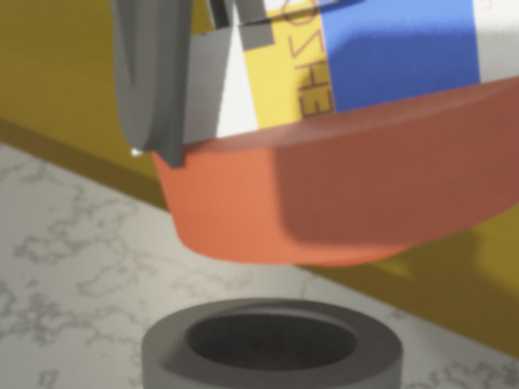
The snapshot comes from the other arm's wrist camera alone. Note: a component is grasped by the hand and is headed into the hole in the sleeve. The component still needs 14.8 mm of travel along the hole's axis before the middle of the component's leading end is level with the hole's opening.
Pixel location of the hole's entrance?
(272, 333)
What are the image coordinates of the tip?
(353, 235)
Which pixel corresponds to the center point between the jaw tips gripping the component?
(331, 147)
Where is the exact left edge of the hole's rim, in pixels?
(189, 329)
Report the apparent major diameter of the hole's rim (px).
170 px
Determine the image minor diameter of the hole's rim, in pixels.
62 px
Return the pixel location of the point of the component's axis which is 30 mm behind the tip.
(324, 52)
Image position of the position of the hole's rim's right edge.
(357, 338)
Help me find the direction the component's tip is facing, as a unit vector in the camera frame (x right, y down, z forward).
[0.21, 0.90, 0.39]
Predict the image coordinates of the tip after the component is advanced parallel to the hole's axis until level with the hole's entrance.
(349, 316)
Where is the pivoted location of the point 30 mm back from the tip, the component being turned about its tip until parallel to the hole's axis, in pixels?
(364, 50)
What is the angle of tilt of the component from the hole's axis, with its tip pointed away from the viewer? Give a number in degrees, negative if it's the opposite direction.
11
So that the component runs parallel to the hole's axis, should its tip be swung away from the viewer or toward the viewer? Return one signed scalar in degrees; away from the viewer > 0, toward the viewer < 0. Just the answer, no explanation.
-11
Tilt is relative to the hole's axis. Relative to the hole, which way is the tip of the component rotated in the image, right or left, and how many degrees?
Right, 12 degrees
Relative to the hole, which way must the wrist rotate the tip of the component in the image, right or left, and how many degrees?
Left, 12 degrees
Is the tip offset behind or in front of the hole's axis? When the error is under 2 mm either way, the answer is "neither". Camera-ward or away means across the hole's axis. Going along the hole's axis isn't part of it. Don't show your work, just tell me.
Behind
